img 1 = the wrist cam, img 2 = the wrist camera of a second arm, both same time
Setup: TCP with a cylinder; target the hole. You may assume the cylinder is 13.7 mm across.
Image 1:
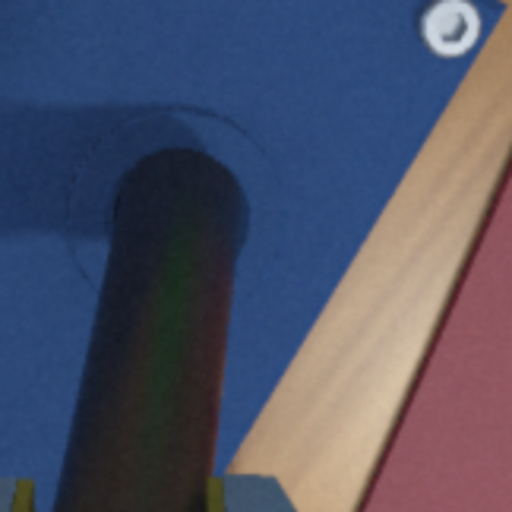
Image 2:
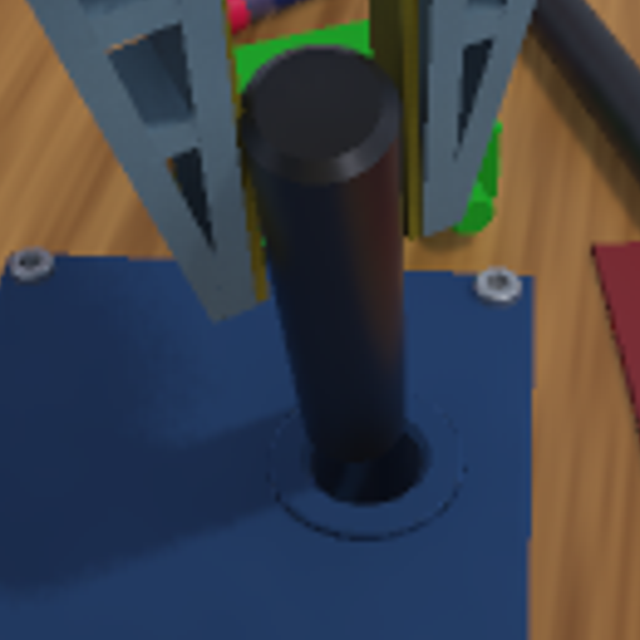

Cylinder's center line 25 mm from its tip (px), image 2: (346, 345)
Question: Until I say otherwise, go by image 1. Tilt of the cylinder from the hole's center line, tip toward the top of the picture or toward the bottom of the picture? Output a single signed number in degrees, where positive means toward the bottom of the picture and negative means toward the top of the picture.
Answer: -21
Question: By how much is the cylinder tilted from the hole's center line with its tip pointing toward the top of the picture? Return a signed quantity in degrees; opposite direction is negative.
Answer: +21
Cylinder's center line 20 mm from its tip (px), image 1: (166, 298)
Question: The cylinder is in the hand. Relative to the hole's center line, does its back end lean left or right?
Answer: Left
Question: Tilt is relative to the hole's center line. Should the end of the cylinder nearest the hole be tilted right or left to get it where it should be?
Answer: left
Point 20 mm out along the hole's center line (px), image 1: (197, 260)
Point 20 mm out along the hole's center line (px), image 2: (363, 347)
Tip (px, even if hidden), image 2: (354, 415)
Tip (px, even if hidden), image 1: (182, 194)
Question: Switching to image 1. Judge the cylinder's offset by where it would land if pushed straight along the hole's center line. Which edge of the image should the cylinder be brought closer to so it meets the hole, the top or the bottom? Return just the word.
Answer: bottom
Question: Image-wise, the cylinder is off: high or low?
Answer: High
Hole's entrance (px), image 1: (177, 220)
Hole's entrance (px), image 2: (365, 456)
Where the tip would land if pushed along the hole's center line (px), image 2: (355, 436)
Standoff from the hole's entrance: 3.9 mm
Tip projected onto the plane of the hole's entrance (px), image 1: (179, 188)
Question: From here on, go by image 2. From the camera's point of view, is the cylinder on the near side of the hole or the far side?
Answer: The far side.
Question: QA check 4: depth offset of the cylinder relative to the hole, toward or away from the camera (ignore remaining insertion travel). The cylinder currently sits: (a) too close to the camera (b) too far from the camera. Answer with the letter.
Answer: b
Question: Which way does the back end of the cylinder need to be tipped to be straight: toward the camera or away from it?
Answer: The back end needs to be tipped away from the camera.
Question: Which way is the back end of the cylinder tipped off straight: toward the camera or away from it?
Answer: The back end is tipped toward the camera.
